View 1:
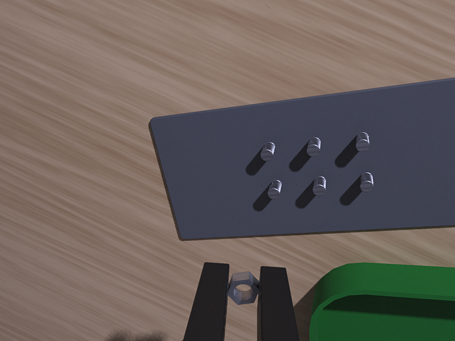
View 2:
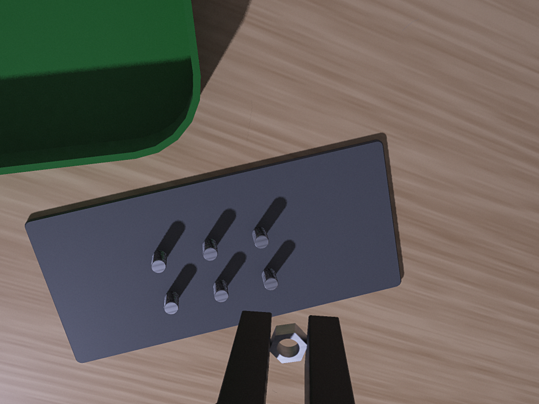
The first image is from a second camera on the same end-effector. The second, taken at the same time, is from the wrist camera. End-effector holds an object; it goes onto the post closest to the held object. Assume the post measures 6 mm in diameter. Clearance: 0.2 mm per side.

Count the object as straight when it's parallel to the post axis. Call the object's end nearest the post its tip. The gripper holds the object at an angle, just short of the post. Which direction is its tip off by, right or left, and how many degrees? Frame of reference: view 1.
Left, 9 degrees
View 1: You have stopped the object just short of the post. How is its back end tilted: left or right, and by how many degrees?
Right, 9°
